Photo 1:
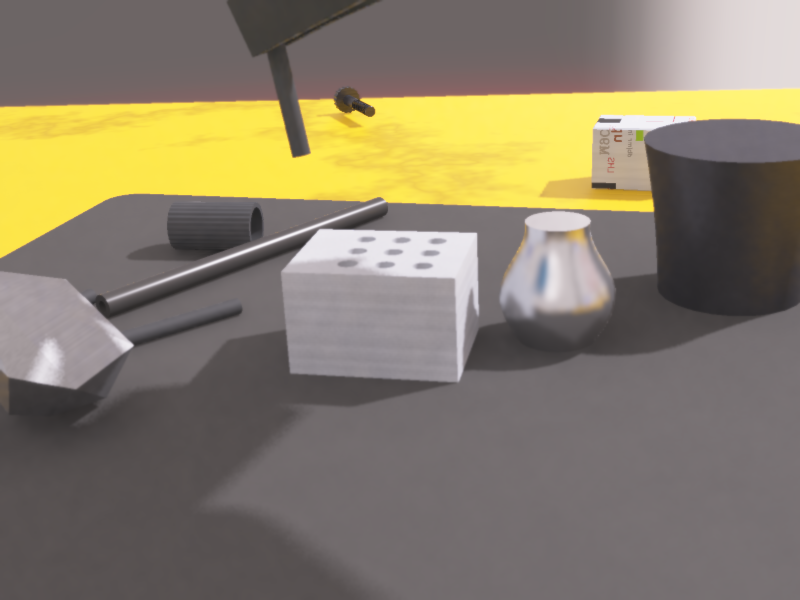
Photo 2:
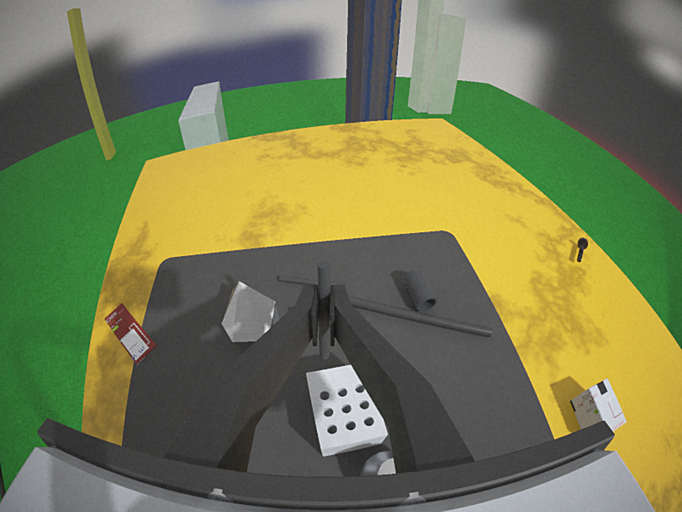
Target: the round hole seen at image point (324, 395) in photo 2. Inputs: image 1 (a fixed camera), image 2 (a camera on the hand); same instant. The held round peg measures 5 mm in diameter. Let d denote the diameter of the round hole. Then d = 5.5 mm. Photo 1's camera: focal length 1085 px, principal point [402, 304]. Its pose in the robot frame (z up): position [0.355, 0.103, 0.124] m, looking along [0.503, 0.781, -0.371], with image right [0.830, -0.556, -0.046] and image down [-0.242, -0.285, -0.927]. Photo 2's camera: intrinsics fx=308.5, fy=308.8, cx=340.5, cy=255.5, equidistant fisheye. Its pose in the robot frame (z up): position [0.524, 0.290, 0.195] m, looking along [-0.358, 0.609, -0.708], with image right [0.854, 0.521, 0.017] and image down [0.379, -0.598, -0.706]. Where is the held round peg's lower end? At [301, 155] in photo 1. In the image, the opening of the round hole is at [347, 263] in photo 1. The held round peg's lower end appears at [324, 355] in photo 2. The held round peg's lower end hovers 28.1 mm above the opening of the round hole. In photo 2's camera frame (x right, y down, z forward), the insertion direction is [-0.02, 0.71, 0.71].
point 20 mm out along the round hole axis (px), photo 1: [342, 189]
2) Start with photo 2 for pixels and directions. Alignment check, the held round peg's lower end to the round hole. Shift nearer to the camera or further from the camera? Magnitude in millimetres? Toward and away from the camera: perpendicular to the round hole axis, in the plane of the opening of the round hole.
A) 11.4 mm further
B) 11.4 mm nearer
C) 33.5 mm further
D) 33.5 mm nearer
B
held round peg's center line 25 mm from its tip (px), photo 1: [278, 57]
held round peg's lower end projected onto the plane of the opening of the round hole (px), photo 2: [325, 376]
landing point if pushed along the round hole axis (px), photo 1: [310, 258]
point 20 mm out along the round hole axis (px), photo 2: [323, 382]
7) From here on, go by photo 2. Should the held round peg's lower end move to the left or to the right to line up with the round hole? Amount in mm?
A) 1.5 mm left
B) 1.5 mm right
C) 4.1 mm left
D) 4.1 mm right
A
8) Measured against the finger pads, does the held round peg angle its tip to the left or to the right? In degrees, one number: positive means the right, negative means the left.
-1
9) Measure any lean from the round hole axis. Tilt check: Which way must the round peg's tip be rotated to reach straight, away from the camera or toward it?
The tip must be rotated 11° away from the camera.
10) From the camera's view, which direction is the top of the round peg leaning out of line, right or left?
Right
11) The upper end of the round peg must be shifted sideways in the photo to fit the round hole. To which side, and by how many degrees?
Left, 2°
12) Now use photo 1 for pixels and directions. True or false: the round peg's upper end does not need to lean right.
false
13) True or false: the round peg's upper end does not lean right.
true
